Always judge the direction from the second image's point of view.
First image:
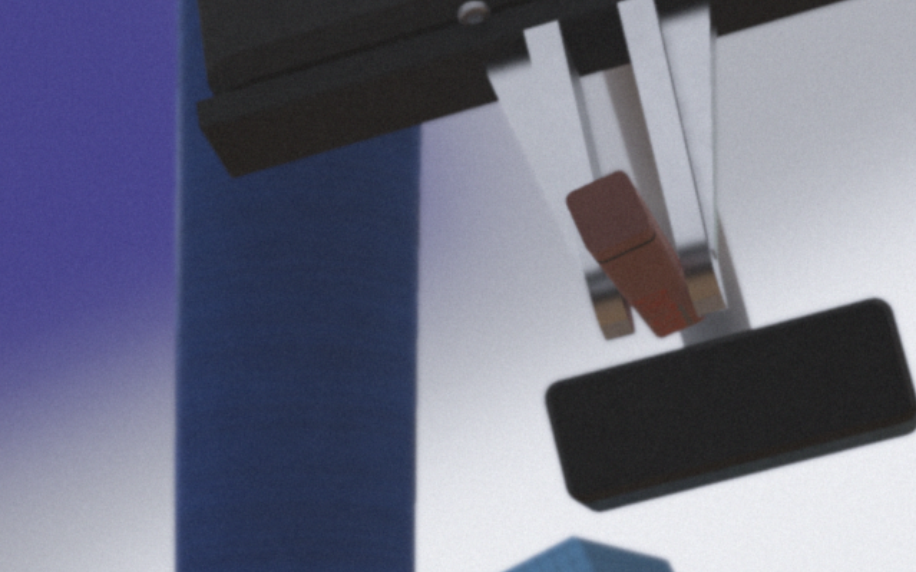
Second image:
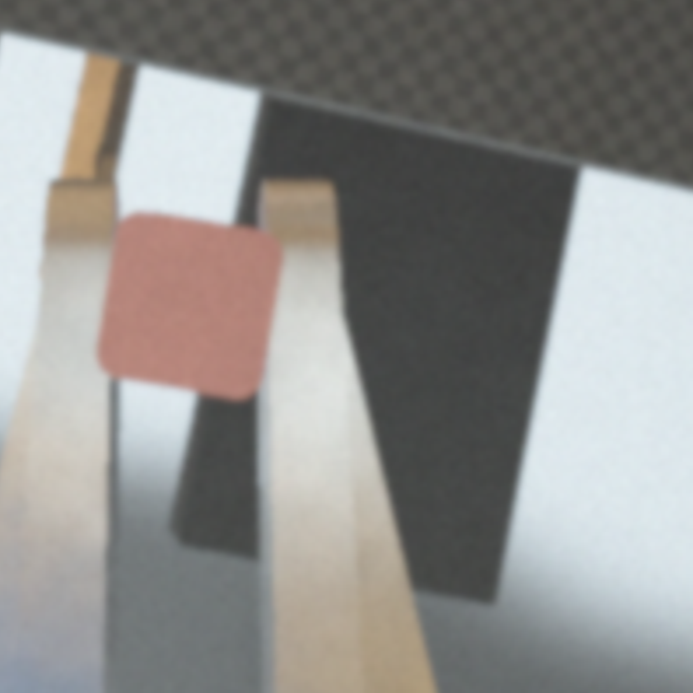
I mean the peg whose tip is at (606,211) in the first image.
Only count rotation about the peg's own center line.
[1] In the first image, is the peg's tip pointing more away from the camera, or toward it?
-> toward
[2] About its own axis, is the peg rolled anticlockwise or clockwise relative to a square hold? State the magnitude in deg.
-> 10° clockwise
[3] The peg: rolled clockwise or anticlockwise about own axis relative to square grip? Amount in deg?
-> 10° clockwise
